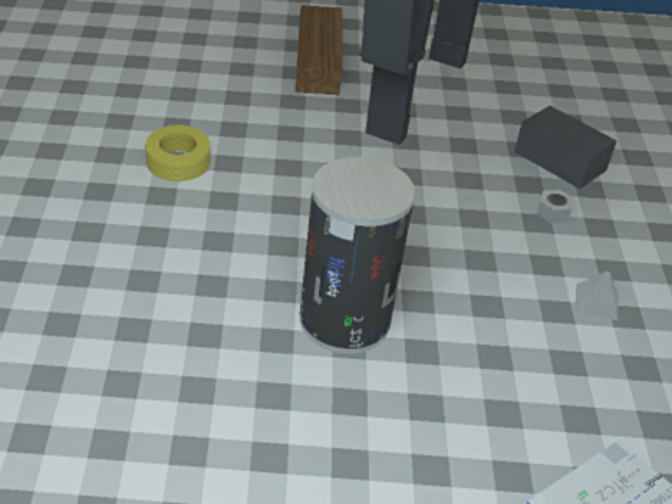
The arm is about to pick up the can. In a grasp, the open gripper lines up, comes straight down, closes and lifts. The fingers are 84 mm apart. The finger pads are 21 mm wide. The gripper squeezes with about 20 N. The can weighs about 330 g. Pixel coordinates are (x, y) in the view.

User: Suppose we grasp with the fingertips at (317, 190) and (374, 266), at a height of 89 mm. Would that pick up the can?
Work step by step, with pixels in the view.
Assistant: Way in: clear.
The fingers overlap it by 33 mm from their tips.
Width at the pads: 65 mm
Once gripped, the pads press on it head-on.
Weight: about 330 g
Center of mass: (353, 257), 9 mm horizontally from the middle of where it's gripped
The pads can hold that.
Answer: Yes.
